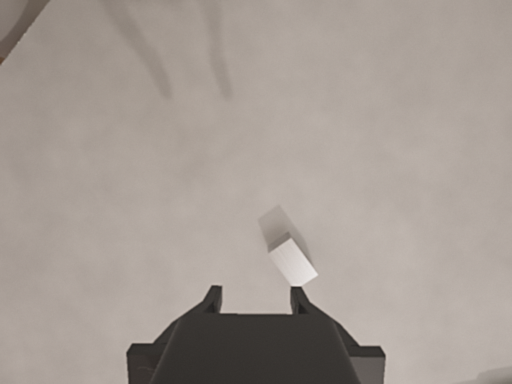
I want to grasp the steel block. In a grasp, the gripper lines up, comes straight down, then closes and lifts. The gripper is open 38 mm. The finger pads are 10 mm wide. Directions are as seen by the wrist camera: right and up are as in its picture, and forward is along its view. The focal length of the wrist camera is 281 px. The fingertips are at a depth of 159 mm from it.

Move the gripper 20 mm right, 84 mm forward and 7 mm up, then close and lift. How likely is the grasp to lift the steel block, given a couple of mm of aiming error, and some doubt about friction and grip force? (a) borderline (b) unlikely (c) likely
a

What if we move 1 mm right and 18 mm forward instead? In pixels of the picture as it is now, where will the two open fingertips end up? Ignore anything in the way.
[227, 283] and [288, 283]

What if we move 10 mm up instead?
[222, 275] and [290, 275]
